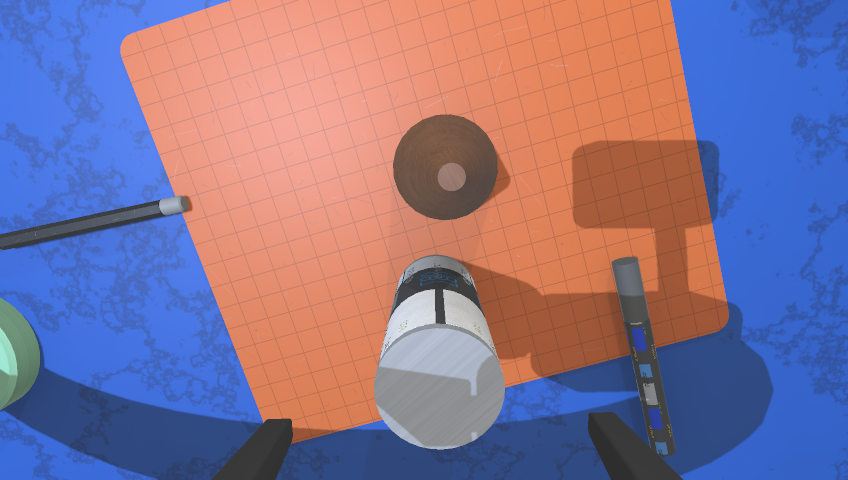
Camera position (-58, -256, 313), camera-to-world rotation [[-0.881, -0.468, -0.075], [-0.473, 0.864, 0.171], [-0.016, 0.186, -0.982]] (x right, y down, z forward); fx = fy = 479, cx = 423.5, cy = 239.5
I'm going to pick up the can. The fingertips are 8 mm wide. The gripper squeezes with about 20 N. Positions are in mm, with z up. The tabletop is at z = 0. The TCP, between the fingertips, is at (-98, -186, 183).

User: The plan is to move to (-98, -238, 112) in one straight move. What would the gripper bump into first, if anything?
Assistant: Nothing

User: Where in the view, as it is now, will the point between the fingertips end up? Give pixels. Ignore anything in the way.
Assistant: (495, 233)

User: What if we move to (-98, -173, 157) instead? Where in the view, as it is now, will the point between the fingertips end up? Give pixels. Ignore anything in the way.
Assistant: (421, 412)

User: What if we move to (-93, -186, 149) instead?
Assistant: (424, 366)
